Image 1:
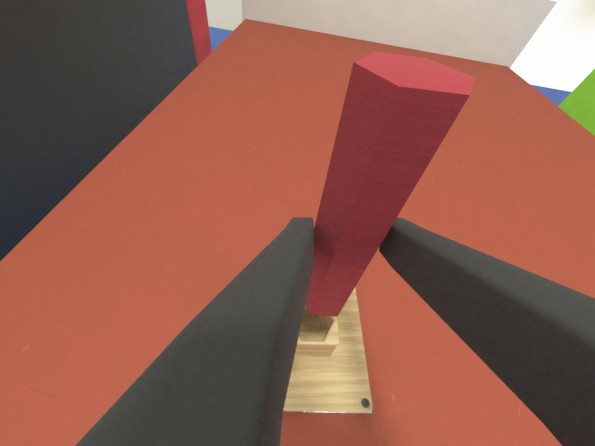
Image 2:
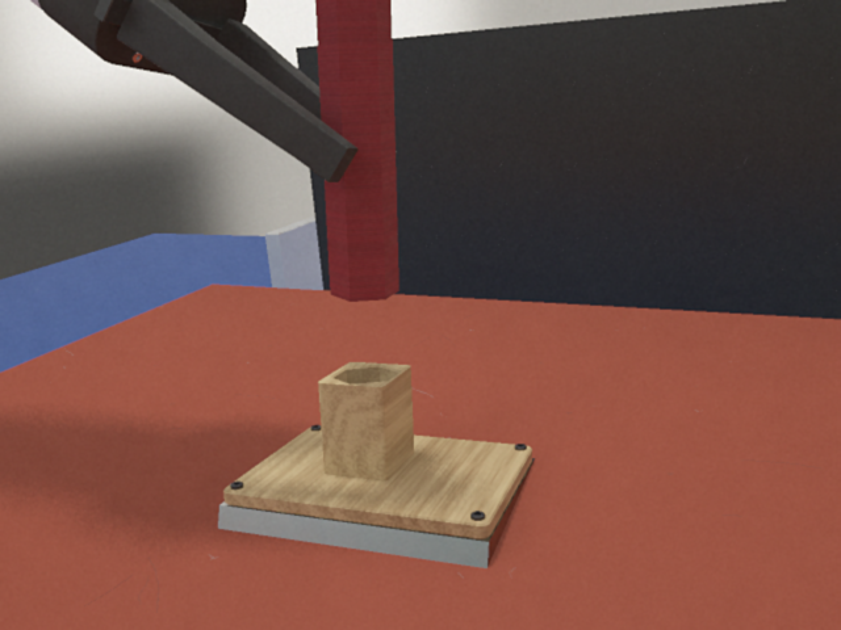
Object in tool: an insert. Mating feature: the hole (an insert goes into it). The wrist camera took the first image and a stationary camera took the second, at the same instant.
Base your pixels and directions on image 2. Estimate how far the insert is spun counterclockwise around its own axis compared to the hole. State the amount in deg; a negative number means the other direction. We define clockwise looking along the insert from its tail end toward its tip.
-1
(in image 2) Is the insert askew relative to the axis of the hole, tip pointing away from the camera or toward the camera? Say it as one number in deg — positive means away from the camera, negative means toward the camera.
6
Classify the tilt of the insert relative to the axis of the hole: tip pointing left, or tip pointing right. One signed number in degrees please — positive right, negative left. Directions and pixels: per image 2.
-1
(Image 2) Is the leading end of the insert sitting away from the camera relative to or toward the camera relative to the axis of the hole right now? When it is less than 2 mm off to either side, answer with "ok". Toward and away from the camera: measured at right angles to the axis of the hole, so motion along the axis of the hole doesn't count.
Toward
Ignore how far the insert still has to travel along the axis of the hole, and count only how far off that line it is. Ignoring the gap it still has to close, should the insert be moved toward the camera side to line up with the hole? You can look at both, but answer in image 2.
No
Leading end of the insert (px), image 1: (323, 294)
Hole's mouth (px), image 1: (312, 320)
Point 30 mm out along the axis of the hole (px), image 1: (315, 305)
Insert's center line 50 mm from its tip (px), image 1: (342, 247)
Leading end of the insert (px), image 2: (365, 292)
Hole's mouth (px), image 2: (365, 373)
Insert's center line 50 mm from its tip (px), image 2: (360, 180)
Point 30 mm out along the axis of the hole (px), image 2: (362, 310)
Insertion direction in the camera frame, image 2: [0.04, 0.98, 0.20]
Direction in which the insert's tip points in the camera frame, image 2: [0.02, 0.95, 0.30]
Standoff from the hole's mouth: 39.3 mm
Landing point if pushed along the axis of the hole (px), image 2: (369, 377)
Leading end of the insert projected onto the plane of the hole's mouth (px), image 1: (318, 315)
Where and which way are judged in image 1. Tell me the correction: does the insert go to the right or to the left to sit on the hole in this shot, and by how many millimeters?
To the left, 3.3 millimeters
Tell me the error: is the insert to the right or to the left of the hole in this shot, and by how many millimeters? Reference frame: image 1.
To the right, 3.3 millimeters
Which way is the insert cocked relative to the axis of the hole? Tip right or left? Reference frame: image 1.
Left
